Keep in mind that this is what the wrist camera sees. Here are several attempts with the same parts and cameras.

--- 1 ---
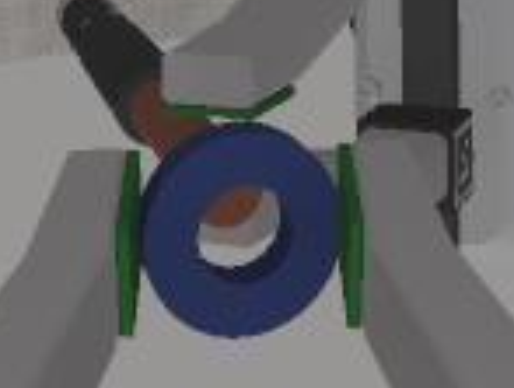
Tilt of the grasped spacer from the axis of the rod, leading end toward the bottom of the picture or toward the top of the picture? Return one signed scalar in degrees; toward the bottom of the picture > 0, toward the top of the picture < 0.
0
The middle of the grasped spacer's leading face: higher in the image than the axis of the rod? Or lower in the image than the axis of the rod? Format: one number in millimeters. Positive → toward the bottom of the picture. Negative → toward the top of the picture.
2

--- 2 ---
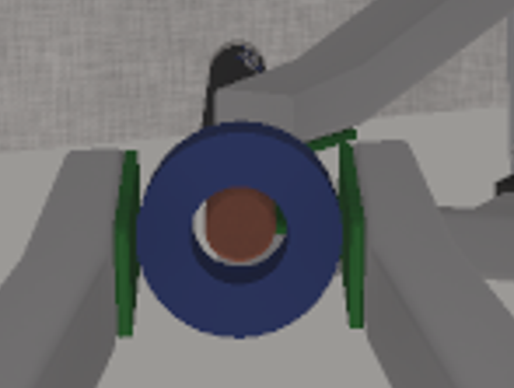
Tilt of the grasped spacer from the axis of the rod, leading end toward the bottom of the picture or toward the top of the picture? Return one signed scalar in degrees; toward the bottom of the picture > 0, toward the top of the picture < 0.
-4
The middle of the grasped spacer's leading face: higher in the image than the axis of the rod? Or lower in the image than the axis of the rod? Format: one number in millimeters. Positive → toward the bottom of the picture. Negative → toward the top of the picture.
-1
